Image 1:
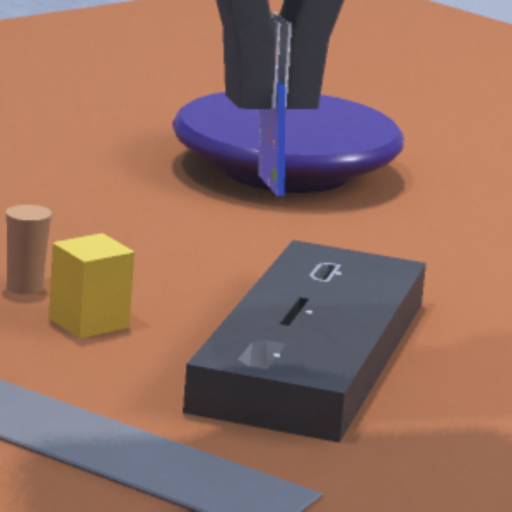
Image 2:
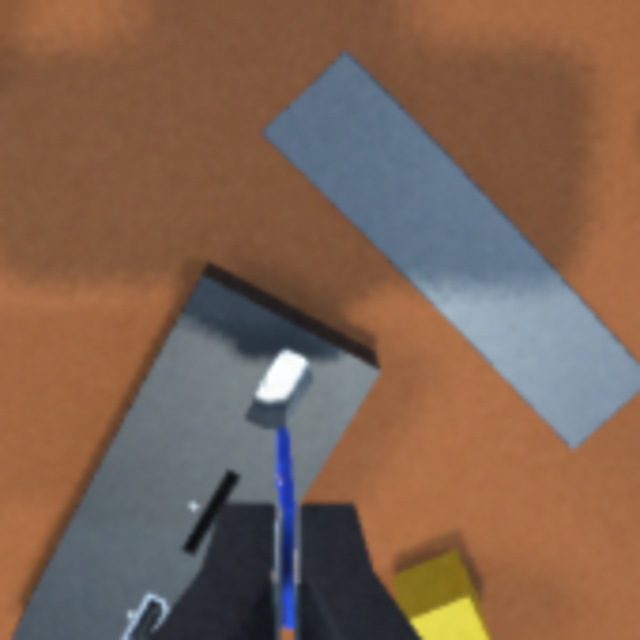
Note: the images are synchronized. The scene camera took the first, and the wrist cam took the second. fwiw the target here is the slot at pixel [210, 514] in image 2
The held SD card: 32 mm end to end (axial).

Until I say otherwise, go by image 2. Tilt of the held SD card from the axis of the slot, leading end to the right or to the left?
Left
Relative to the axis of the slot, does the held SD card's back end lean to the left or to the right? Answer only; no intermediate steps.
Right
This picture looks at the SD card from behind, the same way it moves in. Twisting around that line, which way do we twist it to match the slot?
Clockwise.
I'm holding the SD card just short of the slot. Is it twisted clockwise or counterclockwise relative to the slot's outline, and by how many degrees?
Counterclockwise, 29.3 degrees.
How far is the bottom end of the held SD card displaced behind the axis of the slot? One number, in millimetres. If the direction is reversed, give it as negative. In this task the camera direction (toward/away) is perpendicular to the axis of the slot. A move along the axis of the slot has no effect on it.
-34.2
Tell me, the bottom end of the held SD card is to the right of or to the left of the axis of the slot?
Right
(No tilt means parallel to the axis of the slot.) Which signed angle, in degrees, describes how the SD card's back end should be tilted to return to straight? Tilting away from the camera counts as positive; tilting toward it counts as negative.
-4.7°
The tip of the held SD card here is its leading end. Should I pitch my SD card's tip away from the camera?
Yes.
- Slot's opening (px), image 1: [294, 310]
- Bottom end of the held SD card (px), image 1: [271, 185]
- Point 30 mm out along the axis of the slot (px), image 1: [302, 221]
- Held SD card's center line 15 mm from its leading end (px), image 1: [271, 135]
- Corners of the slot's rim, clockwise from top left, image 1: [300, 295], [309, 297], [288, 325], [278, 323]
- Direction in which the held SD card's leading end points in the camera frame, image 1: [-0.03, 0.98, 0.18]
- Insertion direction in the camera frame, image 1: [-0.10, 0.96, 0.25]
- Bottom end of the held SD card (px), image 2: [282, 481]
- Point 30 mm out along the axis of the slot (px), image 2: [200, 570]
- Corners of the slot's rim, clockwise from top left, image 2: [228, 471], [239, 476], [193, 555], [182, 549]
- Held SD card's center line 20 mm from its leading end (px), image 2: [286, 535]
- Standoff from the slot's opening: 52.9 mm
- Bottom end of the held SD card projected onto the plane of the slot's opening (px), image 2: [287, 393]
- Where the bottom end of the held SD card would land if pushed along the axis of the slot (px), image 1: [256, 353]
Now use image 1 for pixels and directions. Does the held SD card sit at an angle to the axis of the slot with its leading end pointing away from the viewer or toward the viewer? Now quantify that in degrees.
4.2° toward
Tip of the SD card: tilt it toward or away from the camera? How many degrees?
Away, 4.2°
